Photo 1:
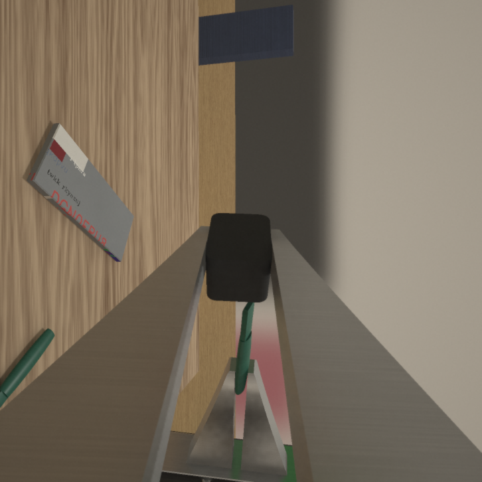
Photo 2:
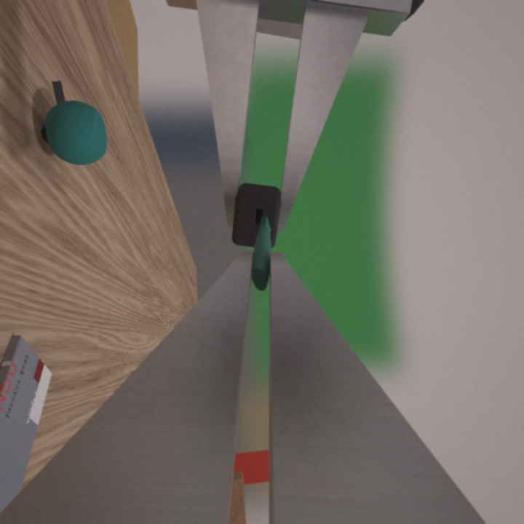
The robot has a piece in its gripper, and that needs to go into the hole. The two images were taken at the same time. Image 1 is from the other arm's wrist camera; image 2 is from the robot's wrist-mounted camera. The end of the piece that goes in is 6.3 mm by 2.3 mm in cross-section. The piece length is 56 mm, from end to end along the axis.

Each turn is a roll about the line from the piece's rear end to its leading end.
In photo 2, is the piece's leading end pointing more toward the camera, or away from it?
away
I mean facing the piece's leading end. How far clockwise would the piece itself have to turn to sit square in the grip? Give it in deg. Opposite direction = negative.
-20
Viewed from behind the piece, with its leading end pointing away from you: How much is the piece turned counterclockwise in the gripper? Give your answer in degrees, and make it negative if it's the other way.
+20
